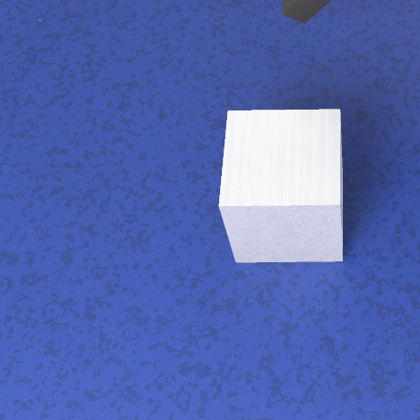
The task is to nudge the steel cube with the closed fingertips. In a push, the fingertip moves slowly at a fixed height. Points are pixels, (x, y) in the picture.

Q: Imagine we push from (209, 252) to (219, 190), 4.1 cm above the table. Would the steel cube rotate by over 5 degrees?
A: Yes.
